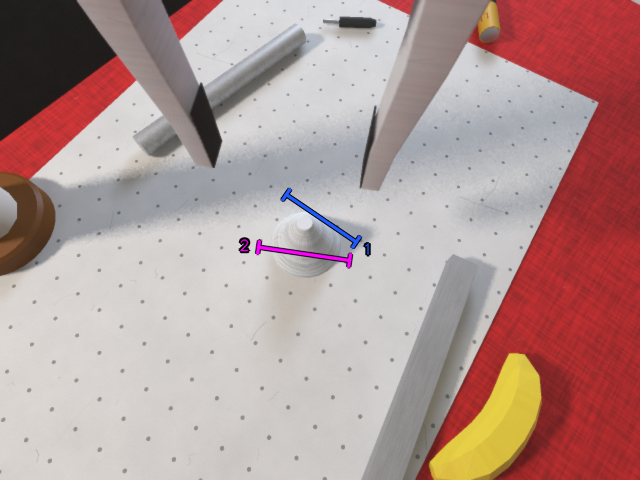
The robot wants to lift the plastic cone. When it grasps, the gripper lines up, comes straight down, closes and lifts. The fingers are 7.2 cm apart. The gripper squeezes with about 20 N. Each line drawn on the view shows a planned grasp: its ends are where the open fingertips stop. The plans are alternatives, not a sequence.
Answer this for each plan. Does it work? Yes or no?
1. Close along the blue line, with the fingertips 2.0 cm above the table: No
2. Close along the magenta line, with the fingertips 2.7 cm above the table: No
